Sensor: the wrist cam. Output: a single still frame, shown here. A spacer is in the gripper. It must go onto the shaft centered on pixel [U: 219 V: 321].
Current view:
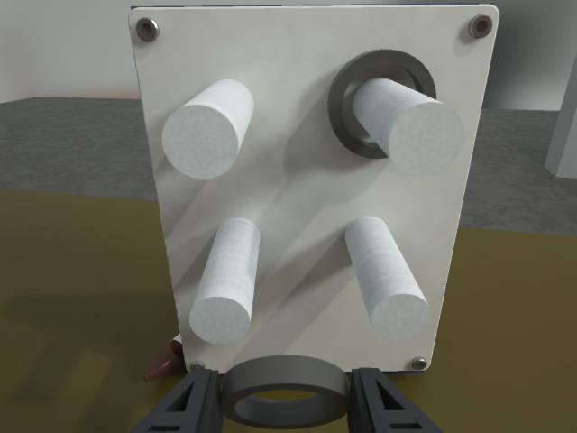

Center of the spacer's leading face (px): (285, 382)
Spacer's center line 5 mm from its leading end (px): (285, 404)
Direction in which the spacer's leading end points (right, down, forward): [-0.01, -0.70, 0.71]
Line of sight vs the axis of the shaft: 42°
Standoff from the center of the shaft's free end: 0.72 cm
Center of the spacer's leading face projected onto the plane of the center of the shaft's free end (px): (285, 359)
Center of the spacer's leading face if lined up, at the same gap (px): (214, 342)
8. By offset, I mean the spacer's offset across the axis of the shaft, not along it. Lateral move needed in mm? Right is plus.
-17.5 mm
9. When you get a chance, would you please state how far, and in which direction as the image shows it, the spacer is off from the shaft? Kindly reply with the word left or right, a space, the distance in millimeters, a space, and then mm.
right 17.5 mm
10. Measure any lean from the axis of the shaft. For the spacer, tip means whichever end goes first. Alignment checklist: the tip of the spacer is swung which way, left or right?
left
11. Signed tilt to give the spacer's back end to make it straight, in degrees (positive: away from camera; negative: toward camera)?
-20°
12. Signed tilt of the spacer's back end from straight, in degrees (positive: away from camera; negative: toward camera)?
+20°
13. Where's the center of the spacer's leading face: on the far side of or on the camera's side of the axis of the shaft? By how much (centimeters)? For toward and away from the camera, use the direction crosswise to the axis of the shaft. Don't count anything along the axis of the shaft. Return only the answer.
Far side, 1.10 cm
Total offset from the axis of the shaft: 2.07 cm
